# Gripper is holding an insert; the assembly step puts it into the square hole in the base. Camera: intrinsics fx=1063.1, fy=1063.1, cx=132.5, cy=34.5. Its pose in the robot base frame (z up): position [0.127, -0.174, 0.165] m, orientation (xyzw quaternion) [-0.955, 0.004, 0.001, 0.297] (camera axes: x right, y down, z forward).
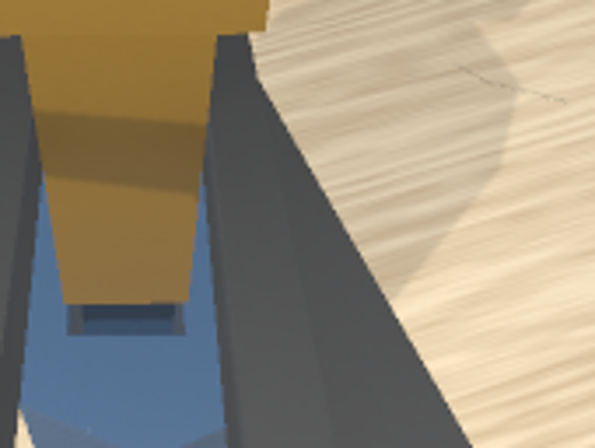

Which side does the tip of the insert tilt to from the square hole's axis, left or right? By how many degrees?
0°
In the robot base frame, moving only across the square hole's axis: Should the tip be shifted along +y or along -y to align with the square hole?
+y
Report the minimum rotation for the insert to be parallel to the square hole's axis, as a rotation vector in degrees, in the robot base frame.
[0, 0, 0]
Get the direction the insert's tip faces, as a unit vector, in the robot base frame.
[0.00, 0.00, -1.00]
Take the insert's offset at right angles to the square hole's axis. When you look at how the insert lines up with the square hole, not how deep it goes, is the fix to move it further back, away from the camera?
Yes
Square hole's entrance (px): (126, 278)
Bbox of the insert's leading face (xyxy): [64, 191, 187, 304]
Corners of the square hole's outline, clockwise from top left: (71, 226), (181, 225), (185, 333), (68, 334)
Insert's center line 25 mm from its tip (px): (123, 148)
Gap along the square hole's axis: 16.6 mm
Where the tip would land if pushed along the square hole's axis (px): (127, 295)
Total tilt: 0°
